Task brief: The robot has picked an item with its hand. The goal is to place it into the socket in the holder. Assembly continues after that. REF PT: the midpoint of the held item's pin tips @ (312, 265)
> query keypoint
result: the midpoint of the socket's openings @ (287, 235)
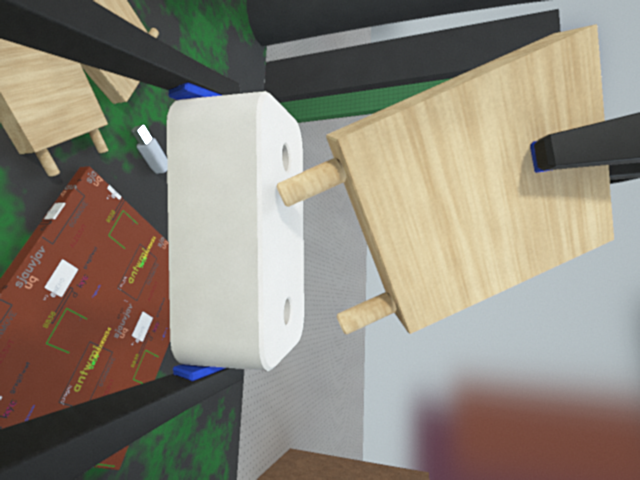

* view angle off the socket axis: 72°
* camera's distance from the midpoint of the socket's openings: 9.6 cm
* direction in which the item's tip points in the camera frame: [-0.91, 0.41, -0.03]
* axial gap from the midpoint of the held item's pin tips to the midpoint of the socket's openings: 7 mm
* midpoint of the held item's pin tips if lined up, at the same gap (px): (312, 235)
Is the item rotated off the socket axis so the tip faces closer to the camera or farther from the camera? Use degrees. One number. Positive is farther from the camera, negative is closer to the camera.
-14
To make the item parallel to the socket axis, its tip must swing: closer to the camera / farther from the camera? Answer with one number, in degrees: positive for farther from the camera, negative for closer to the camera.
14
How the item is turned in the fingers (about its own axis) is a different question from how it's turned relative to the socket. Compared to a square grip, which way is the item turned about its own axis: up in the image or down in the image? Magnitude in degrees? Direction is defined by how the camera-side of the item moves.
24° down
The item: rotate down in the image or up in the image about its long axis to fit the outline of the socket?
up
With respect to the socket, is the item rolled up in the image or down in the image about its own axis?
down
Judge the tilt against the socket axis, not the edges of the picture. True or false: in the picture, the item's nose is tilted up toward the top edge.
False
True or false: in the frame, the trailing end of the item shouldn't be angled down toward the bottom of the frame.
False
